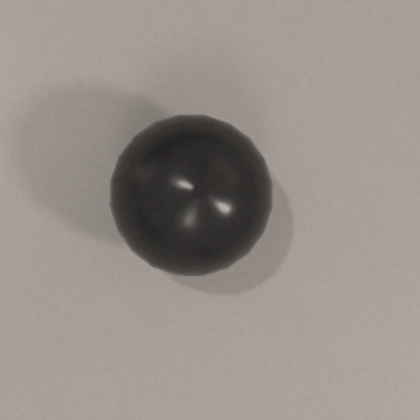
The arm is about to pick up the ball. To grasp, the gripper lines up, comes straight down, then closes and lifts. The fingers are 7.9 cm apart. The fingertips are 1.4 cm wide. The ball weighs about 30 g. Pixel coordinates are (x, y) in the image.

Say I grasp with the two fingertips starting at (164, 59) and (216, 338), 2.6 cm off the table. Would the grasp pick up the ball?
Yes.
